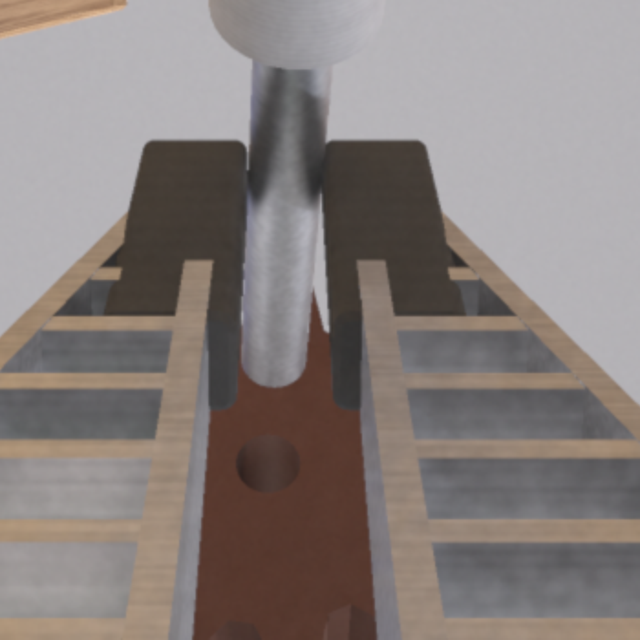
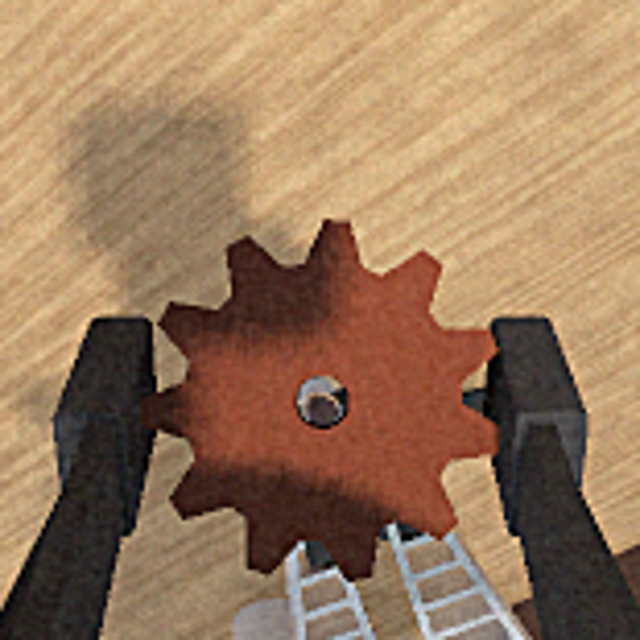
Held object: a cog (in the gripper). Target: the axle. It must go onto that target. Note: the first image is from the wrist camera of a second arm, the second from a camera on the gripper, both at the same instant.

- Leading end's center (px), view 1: [268, 463]
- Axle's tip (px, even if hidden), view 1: [273, 362]
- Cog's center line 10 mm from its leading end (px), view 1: [268, 503]
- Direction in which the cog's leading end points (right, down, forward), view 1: [0.00, -0.64, -0.77]
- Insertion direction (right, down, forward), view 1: [0.04, -0.65, -0.76]
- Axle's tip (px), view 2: [322, 412]
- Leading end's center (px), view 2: [322, 400]
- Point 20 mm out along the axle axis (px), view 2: [327, 414]
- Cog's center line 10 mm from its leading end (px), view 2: [322, 401]
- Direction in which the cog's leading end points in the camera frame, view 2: [0.00, 0.03, 1.00]
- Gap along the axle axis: 26 mm
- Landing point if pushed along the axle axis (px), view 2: [316, 399]
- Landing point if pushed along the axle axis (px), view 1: [276, 341]

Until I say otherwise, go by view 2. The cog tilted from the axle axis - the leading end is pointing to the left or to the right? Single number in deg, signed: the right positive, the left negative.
2

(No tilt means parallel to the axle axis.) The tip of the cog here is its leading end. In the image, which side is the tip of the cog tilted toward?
Right

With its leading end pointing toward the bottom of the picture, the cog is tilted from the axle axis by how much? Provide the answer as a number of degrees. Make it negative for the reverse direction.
0

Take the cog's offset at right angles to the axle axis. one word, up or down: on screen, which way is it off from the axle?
up

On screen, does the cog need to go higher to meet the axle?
No

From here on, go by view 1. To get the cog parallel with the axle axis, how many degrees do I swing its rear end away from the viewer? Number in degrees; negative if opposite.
-1

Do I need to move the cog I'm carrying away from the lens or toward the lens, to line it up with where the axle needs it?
I need to move it toward the lens.

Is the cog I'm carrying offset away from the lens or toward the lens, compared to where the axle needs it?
It's offset away from the lens.
